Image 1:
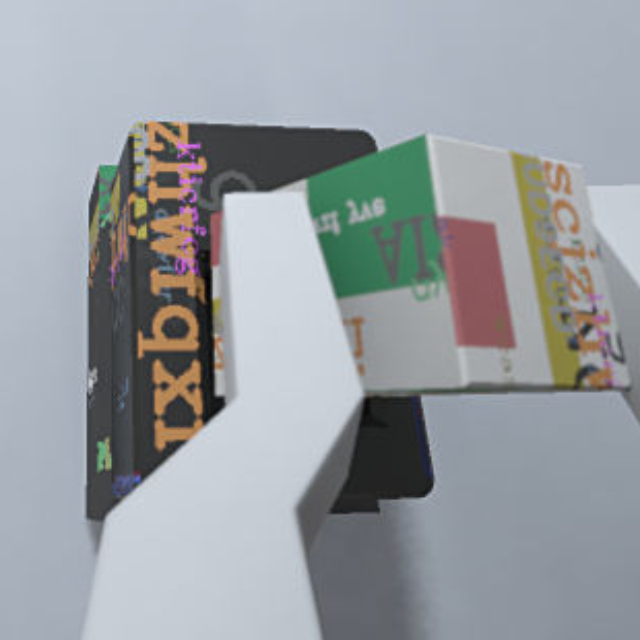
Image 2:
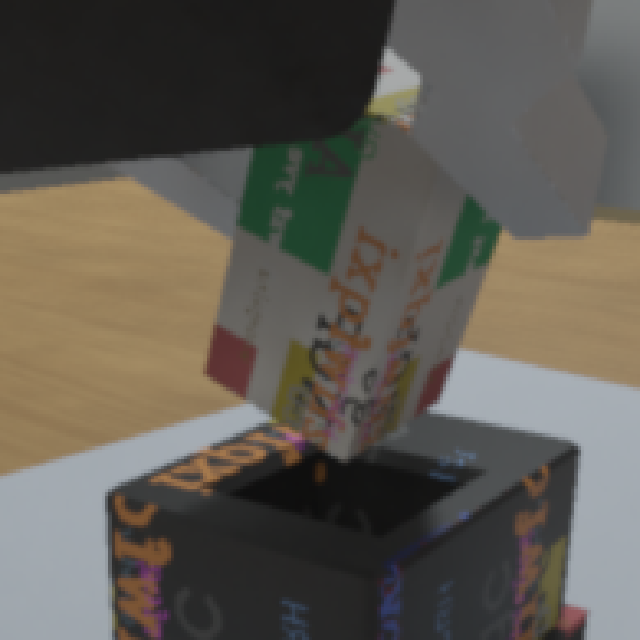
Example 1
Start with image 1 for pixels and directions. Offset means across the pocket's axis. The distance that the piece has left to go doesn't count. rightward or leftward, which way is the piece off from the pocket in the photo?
leftward

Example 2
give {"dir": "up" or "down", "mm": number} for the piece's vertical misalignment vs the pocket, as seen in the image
{"dir": "up", "mm": 0.7}

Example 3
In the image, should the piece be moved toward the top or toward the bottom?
Bottom

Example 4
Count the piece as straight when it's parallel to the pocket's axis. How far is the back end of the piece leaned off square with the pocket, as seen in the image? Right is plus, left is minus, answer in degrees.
19.0°

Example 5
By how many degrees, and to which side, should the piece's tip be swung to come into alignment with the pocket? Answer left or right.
19.0 degrees, right

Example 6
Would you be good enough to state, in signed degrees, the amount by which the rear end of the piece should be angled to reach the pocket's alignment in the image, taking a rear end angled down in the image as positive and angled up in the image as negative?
-4.4°

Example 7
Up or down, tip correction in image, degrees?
Down 4.4°

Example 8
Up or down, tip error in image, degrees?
Up 4.4°
